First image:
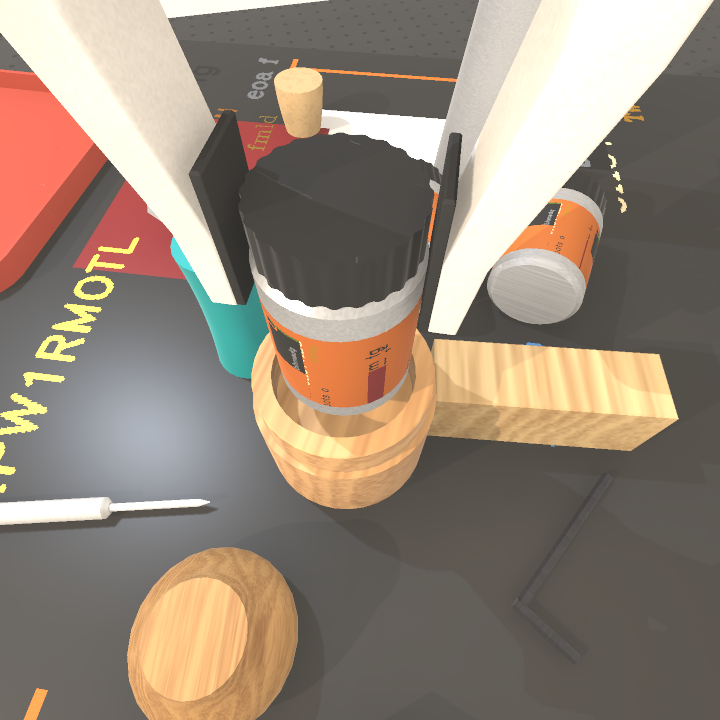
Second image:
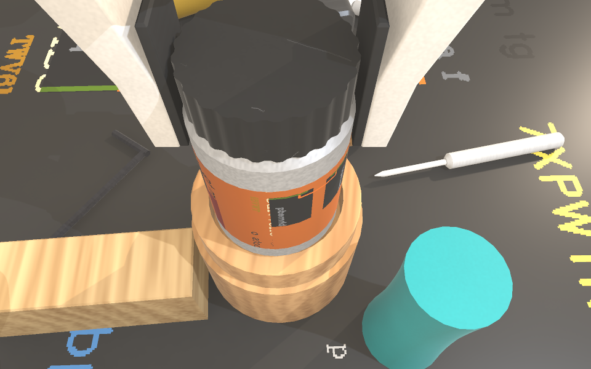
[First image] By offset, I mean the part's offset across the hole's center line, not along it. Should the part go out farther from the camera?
No

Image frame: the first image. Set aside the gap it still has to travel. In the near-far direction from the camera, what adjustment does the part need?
Move it nearer the camera.

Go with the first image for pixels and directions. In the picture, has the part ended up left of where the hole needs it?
No
